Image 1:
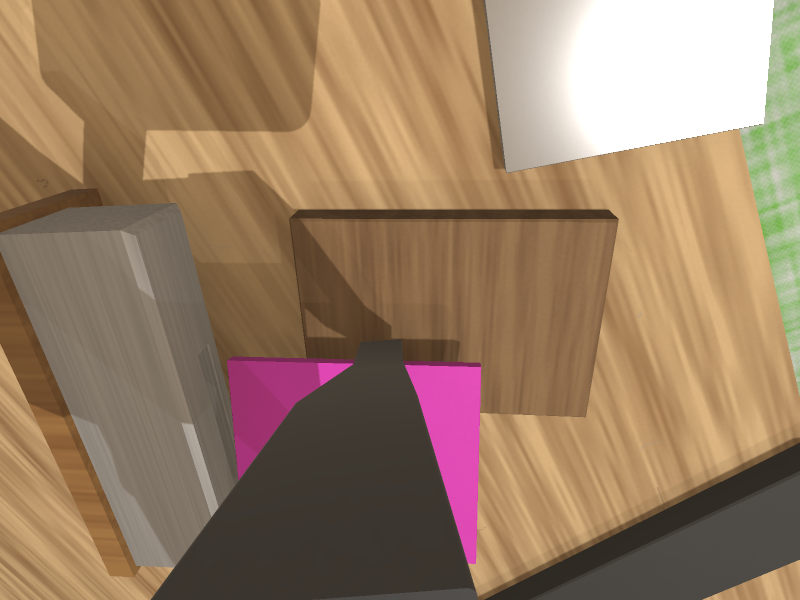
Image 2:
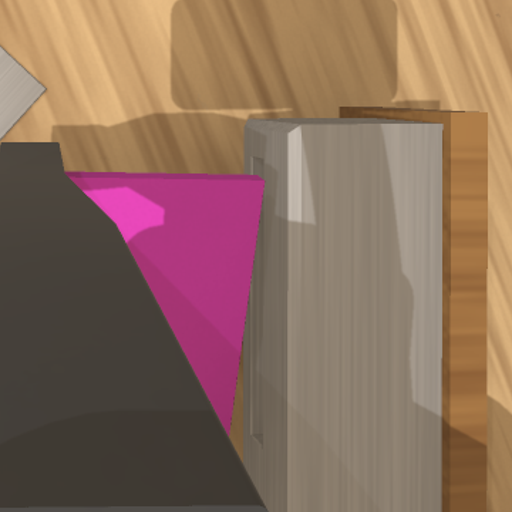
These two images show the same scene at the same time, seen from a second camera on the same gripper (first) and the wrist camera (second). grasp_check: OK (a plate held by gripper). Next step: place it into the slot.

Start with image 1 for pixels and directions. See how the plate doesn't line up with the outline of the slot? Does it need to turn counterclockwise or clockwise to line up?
counterclockwise
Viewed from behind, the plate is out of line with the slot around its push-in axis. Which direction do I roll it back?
Counterclockwise
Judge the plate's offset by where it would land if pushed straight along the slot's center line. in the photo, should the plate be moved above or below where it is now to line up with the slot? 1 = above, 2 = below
1
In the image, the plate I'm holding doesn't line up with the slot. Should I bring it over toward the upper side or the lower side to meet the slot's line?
upper
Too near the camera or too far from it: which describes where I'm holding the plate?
Too near the camera.
